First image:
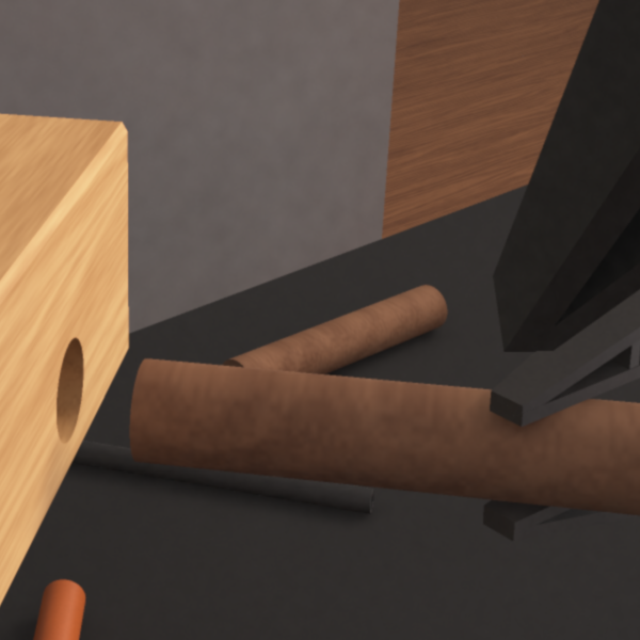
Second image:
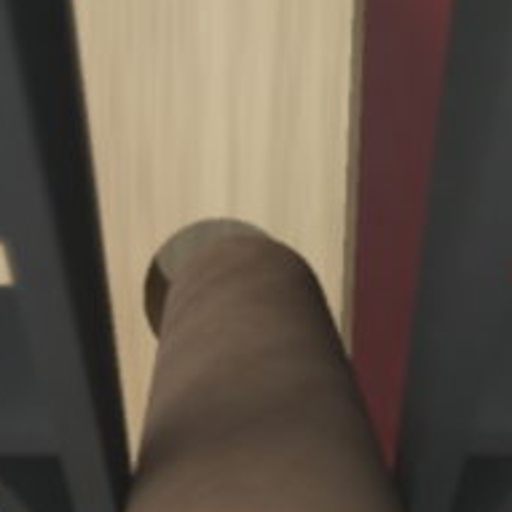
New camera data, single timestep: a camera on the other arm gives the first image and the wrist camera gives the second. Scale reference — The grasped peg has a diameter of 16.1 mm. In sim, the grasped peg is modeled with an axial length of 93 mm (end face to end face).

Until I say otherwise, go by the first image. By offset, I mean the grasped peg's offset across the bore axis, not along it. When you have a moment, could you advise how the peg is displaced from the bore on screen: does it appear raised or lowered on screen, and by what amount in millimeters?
Lowered, 2 mm

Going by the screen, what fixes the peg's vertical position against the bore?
Bring it higher

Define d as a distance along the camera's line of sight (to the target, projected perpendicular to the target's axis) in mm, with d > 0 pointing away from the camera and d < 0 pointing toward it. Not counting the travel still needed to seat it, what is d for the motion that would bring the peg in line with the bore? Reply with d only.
-1

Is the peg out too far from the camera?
Yes

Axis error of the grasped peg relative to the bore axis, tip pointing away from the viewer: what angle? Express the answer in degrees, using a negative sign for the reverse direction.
+1
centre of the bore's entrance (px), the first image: [70, 390]
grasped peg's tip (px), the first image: [141, 410]
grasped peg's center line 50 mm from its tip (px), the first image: [470, 442]
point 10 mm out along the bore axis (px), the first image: [132, 397]
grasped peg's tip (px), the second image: [246, 315]
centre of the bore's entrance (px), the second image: [221, 296]
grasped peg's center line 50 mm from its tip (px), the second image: [258, 466]
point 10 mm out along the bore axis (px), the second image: [223, 314]
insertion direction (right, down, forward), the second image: [-0.05, -0.31, 0.95]
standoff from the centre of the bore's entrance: 11 mm
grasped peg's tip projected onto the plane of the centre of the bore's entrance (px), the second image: [242, 295]
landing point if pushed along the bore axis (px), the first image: [71, 402]
